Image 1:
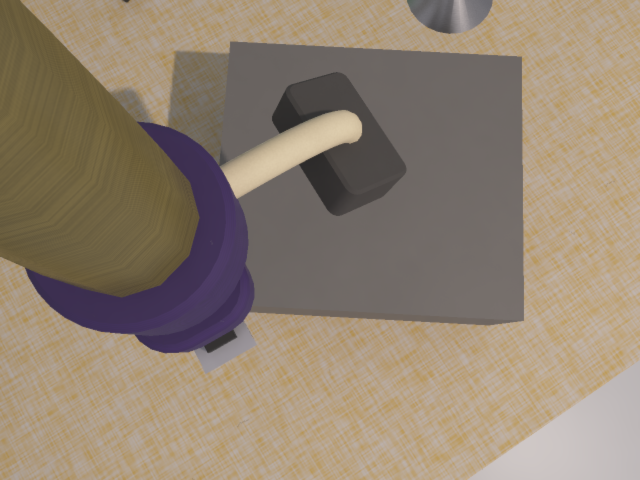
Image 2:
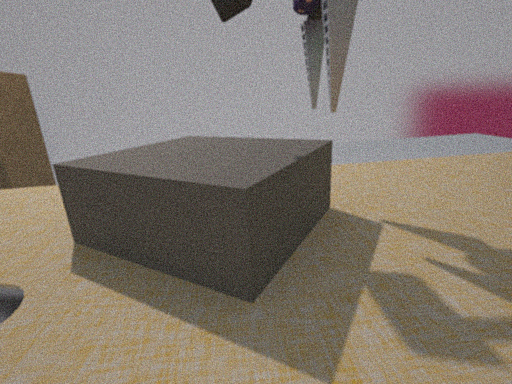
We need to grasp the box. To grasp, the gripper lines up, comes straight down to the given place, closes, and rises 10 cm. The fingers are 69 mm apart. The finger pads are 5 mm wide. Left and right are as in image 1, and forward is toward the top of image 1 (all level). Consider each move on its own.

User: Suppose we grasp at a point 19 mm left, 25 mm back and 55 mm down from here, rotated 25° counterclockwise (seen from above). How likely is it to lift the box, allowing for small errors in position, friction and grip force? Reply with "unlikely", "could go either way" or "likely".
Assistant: unlikely

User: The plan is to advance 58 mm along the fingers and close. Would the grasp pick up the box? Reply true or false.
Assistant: false

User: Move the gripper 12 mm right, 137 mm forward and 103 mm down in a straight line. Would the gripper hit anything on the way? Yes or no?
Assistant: Yes
